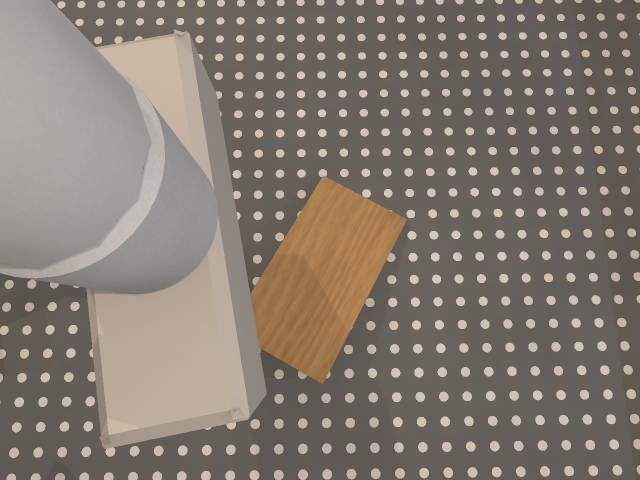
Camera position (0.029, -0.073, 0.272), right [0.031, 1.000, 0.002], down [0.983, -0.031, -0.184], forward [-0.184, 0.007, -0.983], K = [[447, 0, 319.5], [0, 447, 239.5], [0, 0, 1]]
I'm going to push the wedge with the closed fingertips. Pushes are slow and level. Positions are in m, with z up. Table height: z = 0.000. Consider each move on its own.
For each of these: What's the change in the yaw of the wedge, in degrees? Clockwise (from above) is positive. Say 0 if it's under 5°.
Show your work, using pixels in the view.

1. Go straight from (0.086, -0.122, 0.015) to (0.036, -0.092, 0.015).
Center of mass: (311, 293)
Path: (232, 434) to (286, 336)
The line of the push goes through the center of mass.
That leaves almost no lever to turn it.
Answer: 0

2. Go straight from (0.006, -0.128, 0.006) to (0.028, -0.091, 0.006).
Center of mass: (311, 293)
Path: (225, 287) to (289, 323)
Looking along the push, its line passes 0.022 m right of the center of mass.
Pushing on the right turns it counterclockwise.
Answer: -30

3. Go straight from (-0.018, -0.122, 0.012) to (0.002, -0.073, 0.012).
Center of mass: (311, 293)
Path: (234, 245) to (317, 276)
Looking along the push, its line passes 0.010 m left of the center of mass.
Pushing on the left turns it clockwise.
Answer: 19
